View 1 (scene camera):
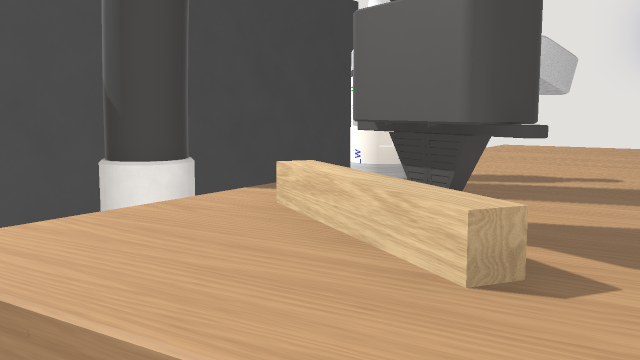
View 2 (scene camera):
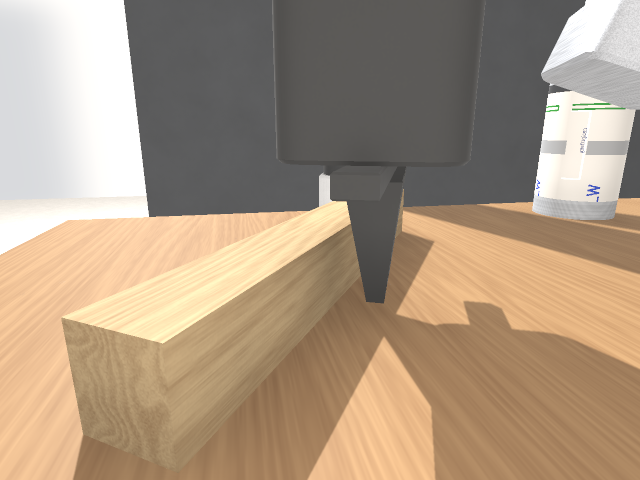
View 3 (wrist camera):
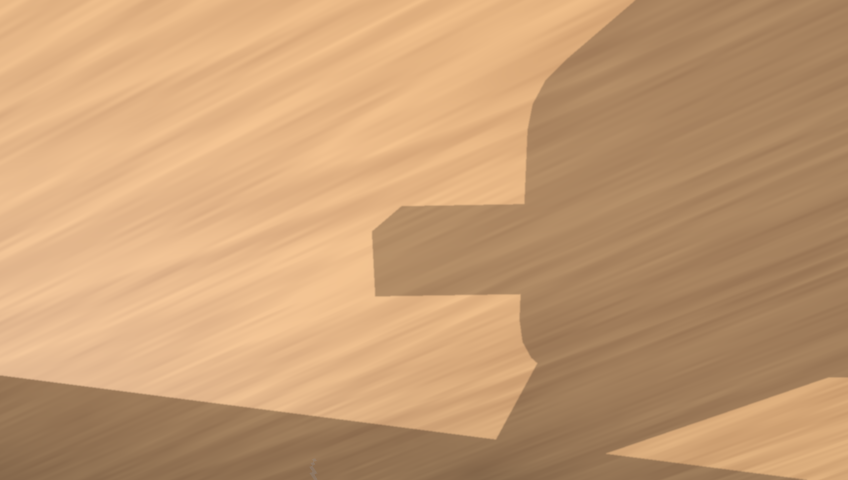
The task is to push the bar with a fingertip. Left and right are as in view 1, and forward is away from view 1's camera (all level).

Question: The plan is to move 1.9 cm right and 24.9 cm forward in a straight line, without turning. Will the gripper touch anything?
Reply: Yes
